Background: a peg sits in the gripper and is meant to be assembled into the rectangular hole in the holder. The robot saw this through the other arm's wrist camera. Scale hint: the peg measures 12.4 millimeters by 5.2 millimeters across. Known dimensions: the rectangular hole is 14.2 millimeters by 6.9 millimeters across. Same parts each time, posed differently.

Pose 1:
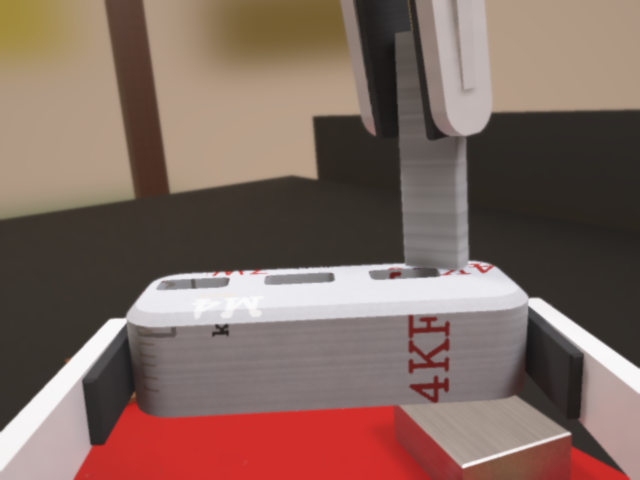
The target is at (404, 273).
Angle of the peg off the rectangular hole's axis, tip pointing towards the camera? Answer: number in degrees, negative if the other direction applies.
+1
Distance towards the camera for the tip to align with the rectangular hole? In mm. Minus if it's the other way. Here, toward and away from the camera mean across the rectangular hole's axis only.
+4.9
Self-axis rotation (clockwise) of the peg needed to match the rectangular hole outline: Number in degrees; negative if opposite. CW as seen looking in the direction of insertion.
-36
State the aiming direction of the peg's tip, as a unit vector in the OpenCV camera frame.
[0.07, 0.98, 0.21]

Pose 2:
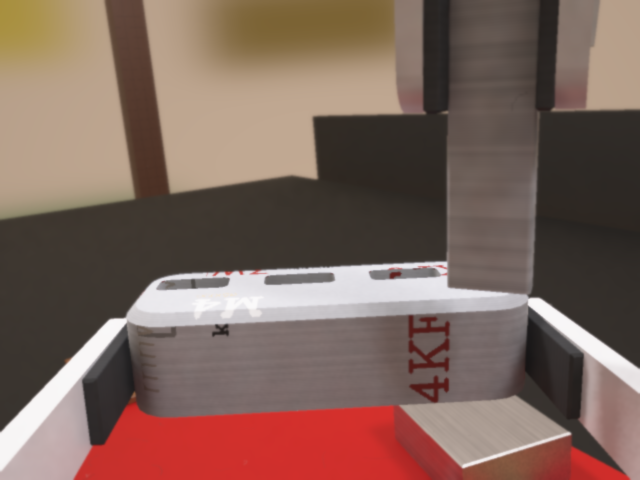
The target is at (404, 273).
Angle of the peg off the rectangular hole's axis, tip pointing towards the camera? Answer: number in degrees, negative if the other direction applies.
-1
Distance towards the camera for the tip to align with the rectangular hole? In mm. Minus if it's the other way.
-24.6
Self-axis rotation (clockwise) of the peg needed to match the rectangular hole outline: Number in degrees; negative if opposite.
-25
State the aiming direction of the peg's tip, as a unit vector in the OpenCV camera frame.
[0.05, 0.97, 0.25]

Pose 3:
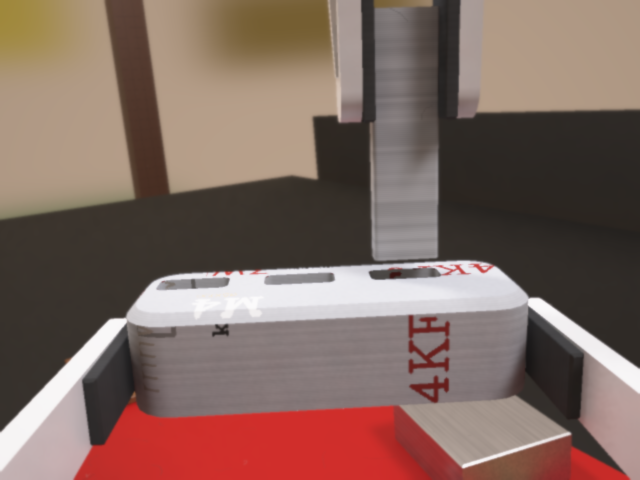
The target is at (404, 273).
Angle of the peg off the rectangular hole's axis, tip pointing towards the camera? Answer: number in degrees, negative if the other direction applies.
0
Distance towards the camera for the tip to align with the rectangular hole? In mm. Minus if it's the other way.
0.0
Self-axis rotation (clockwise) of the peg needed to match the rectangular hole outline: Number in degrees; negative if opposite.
0
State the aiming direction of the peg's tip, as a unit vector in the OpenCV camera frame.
[0.04, 0.97, 0.24]

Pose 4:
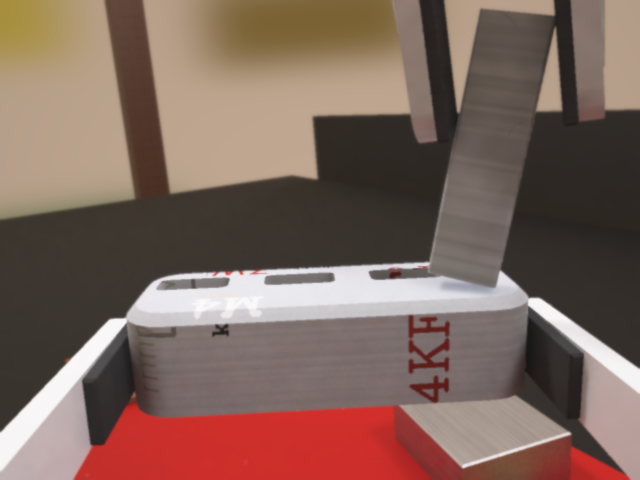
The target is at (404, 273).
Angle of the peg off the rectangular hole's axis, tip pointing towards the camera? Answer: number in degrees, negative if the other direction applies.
+2
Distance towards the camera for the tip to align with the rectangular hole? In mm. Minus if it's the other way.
-7.6
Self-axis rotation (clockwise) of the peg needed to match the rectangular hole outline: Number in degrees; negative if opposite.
-23
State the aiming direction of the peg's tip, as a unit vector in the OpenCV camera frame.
[-0.15, 0.96, 0.23]

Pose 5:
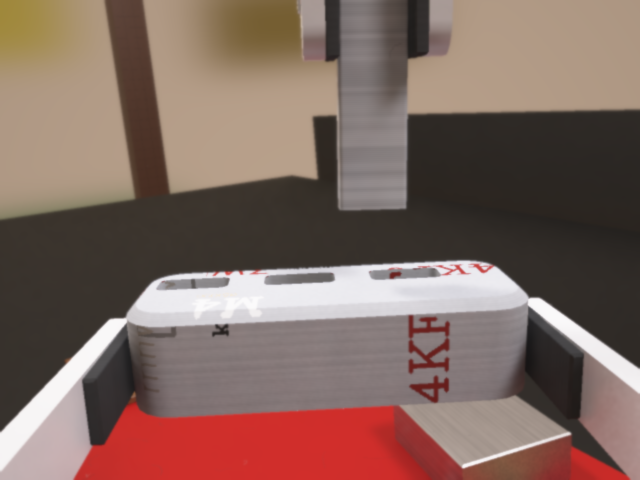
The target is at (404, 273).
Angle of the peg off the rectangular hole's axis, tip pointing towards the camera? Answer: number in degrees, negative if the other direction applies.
+1
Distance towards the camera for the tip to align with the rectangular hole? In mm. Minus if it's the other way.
-5.1
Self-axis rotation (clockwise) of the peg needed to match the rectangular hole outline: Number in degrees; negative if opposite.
0
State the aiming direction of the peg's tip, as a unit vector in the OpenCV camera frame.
[0.02, 0.98, 0.22]

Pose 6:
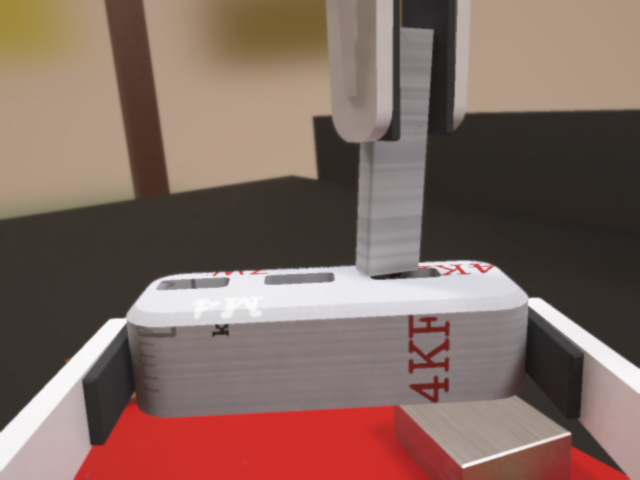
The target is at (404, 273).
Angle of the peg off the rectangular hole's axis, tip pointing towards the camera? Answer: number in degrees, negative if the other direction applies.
0
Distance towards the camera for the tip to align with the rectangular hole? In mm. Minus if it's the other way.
+1.3
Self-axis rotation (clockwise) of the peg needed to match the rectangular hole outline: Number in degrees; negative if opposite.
+23
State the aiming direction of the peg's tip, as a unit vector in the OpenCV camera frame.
[-0.02, 0.97, 0.25]
